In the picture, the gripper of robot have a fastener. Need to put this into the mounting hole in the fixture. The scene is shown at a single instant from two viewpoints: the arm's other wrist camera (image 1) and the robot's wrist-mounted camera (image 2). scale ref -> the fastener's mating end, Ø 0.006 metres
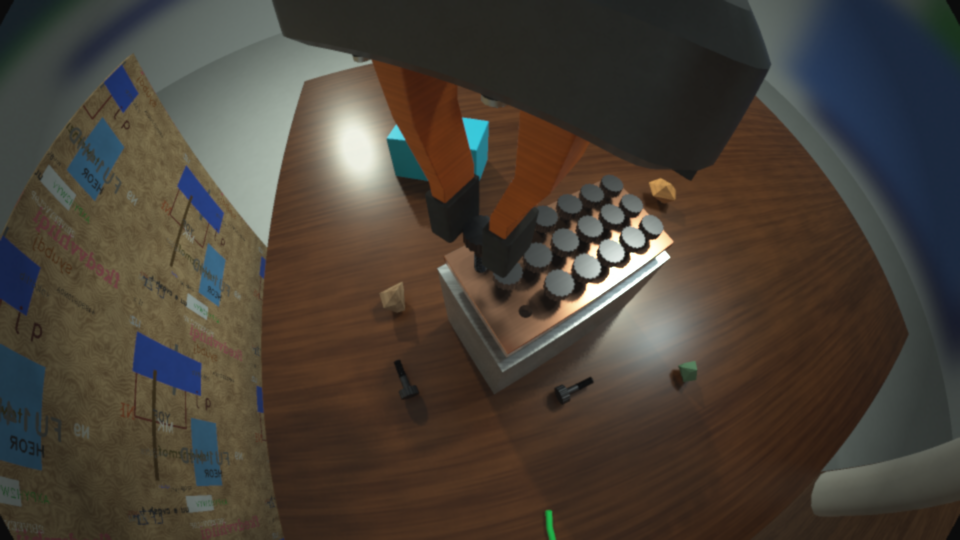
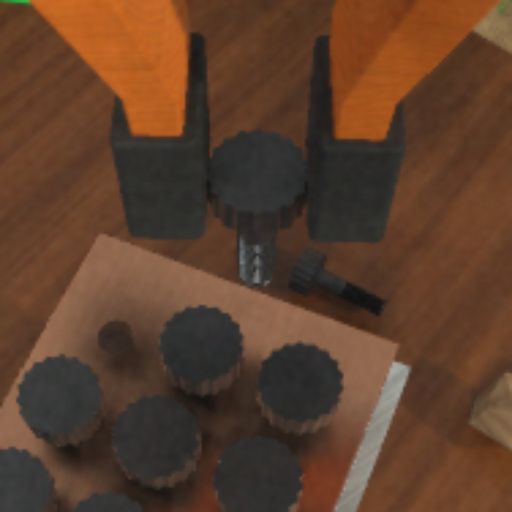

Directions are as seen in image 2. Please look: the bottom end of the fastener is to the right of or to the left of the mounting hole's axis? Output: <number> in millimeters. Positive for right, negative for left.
25.7
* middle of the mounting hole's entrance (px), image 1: (525, 311)
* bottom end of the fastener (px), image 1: (480, 267)
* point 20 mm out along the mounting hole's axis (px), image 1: (531, 294)
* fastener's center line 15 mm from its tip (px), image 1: (481, 249)
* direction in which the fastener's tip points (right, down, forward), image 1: [-0.01, 0.48, 0.87]
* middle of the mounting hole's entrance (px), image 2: (116, 337)
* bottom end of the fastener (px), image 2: (255, 272)
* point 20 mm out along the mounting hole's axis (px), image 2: (100, 286)
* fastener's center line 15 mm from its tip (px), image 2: (256, 224)
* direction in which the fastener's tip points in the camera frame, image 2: [-0.01, 0.48, 0.87]
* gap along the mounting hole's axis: 20.3 mm
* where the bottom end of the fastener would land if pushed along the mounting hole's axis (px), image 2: (254, 325)
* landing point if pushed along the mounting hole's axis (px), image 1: (480, 287)
